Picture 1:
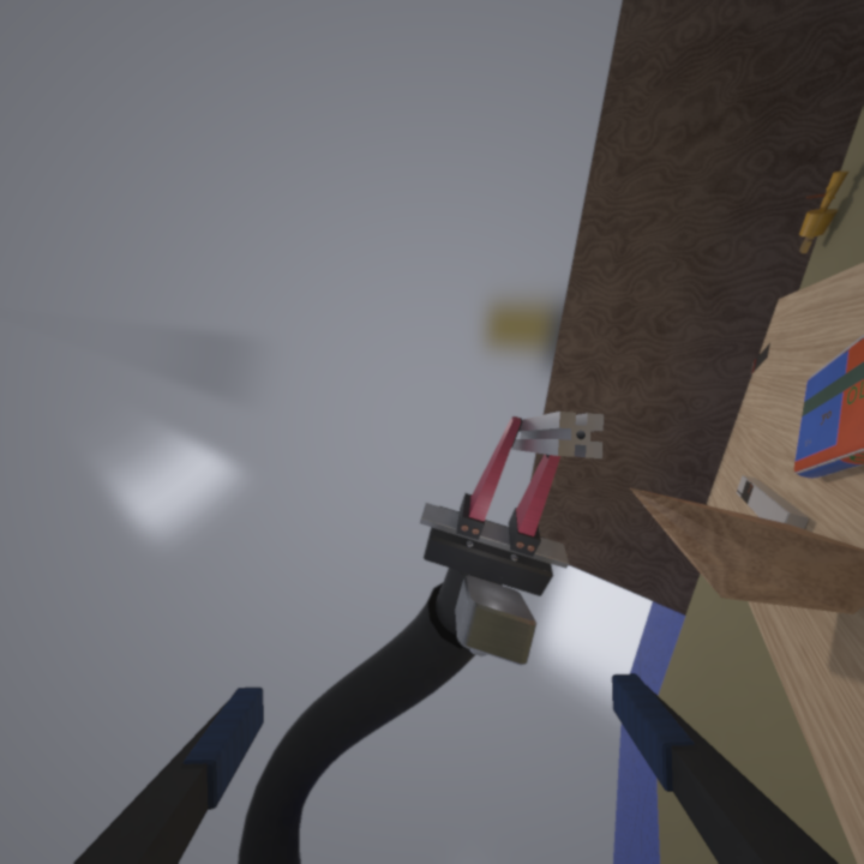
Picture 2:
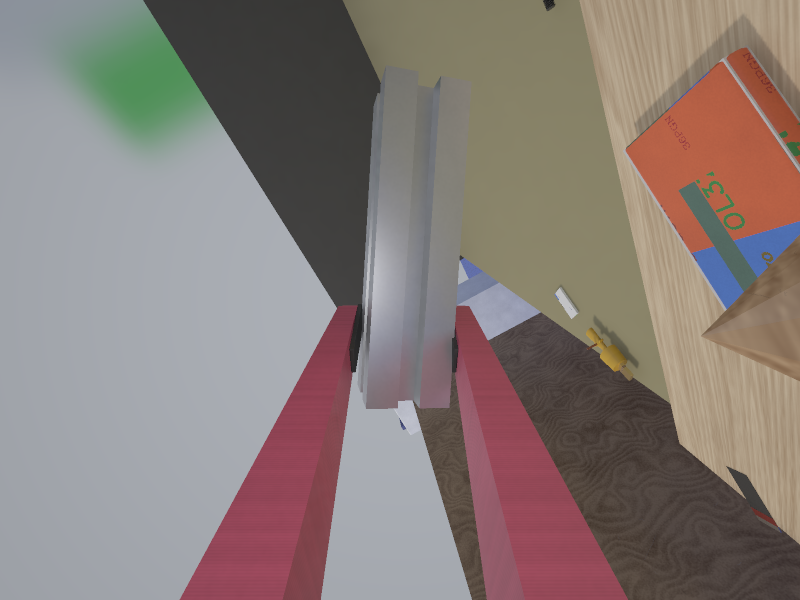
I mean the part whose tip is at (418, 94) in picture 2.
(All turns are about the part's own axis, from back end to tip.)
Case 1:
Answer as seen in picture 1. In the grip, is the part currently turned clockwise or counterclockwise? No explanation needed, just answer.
Counterclockwise
